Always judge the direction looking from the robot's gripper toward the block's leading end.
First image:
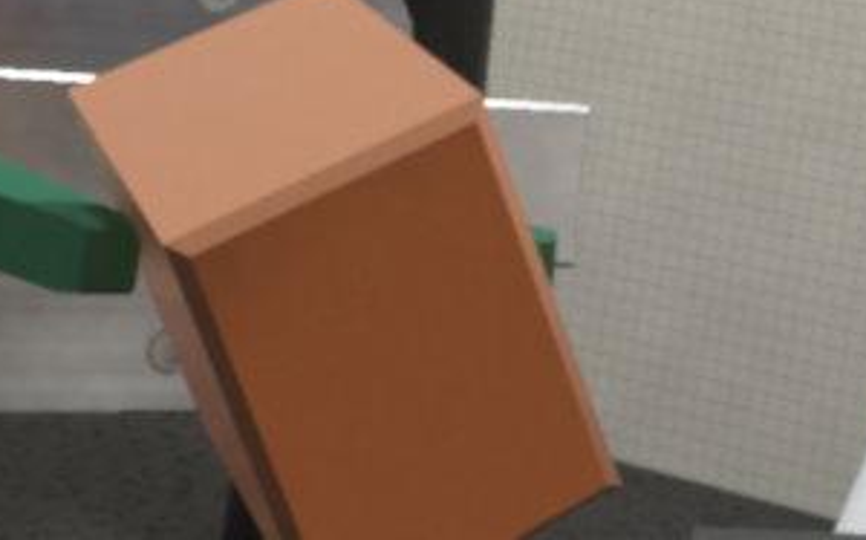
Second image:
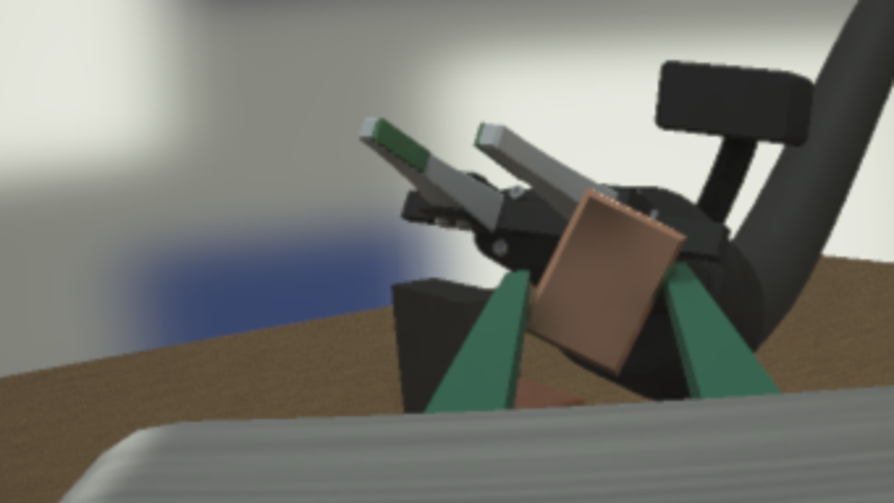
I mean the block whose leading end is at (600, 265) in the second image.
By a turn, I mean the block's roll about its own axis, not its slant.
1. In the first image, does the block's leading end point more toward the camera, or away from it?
toward
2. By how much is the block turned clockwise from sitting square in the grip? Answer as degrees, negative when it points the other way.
29.4
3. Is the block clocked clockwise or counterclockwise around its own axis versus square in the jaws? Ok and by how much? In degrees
29.4° clockwise
